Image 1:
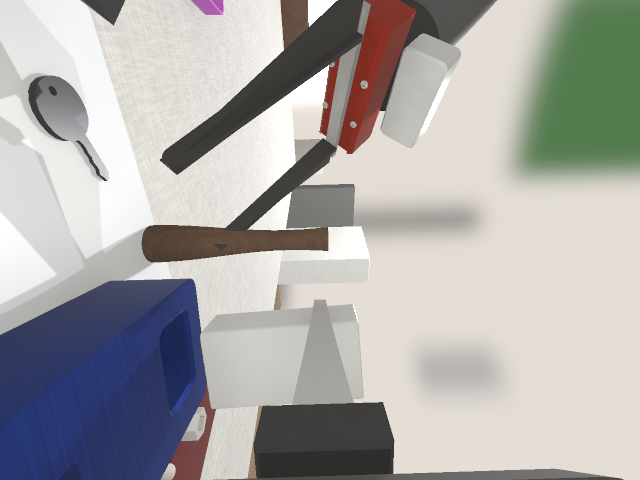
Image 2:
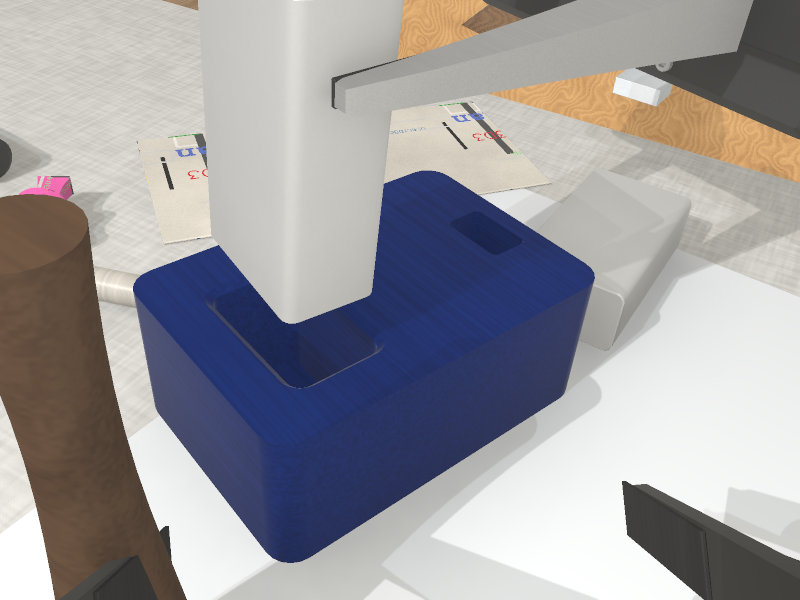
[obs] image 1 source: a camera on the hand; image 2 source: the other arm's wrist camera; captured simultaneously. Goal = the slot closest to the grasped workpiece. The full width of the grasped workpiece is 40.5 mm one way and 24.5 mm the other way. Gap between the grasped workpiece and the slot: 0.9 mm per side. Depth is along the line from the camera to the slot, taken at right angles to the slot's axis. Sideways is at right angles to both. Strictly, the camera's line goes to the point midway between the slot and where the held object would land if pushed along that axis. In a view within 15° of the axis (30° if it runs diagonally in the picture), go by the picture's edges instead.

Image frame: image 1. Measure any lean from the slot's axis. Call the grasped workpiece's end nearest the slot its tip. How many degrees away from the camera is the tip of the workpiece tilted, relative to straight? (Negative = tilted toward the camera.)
3°

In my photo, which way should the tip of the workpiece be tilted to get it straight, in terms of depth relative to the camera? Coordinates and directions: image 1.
Toward the camera

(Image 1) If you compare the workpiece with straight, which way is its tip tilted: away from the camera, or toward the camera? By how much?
Away from the camera, 3 degrees

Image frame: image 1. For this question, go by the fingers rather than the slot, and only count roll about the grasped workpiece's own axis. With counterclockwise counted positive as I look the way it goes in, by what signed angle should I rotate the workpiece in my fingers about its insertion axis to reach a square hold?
4°

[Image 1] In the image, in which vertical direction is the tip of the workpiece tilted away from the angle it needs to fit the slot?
Down

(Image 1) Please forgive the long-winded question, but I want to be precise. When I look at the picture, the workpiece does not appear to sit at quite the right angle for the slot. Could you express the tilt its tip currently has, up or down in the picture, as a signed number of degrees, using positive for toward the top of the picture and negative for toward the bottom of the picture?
-2°

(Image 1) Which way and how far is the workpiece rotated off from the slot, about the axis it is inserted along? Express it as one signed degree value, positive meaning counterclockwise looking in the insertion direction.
-4°

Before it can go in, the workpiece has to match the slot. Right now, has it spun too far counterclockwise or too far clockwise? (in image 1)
clockwise
